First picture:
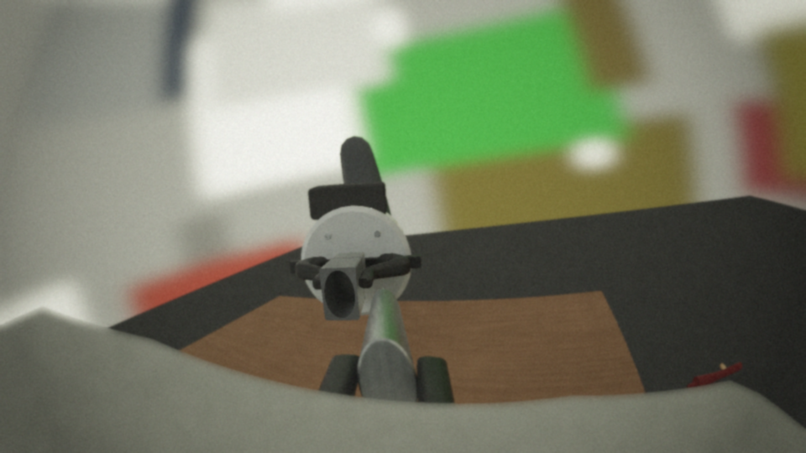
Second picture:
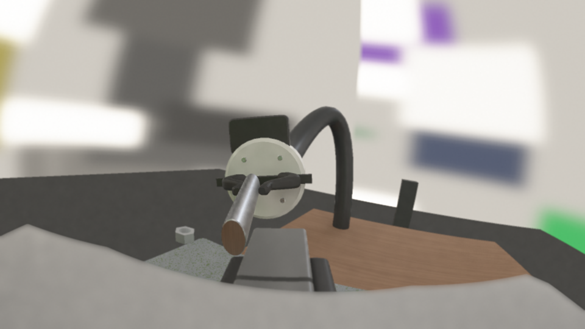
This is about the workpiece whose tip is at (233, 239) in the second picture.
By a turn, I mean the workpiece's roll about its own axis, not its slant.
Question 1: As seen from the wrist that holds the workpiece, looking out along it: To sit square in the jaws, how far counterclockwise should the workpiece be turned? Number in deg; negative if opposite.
-9

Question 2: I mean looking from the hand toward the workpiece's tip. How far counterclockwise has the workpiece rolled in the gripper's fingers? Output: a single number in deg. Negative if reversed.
9
